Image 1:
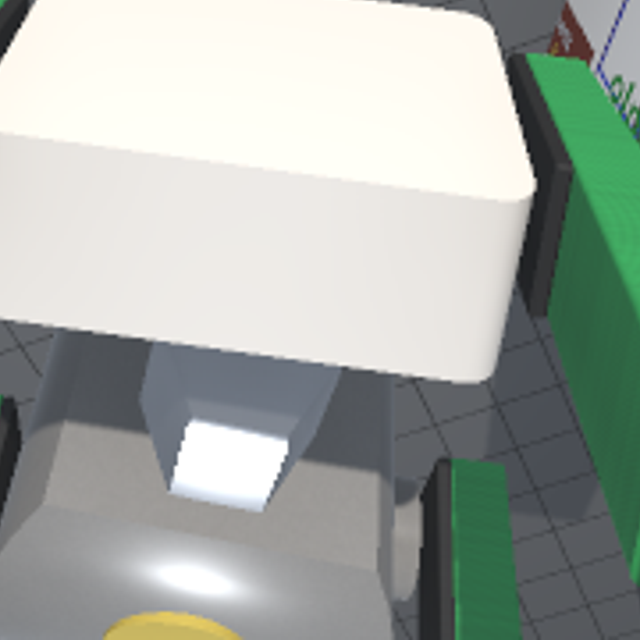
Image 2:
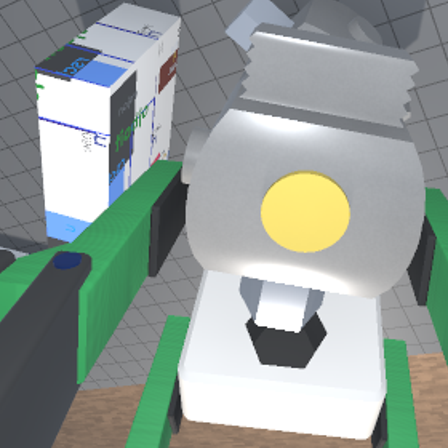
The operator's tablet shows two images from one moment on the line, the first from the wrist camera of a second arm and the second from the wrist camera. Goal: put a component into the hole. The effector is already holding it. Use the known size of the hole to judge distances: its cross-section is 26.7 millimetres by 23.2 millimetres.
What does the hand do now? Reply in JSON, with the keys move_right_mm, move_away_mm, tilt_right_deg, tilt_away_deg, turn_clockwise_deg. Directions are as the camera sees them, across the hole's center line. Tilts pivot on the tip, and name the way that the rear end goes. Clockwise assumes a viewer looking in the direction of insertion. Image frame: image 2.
{"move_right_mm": 2.9, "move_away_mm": -0.2, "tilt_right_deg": -5, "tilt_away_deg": -16, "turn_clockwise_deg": 0}
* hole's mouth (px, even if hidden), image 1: (240, 256)
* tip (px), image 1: (250, 345)
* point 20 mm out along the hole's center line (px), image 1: (224, 377)
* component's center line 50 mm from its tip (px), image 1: (195, 515)
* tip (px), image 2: (279, 301)
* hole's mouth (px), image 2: (286, 328)
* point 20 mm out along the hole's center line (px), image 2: (290, 291)
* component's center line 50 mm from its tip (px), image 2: (310, 155)
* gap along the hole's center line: 14.3 mm
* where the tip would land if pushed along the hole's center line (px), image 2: (277, 327)
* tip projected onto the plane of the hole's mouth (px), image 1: (262, 257)
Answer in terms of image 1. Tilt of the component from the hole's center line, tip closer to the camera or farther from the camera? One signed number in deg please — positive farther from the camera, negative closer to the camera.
-16
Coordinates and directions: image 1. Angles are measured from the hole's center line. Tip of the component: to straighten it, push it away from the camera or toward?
Away
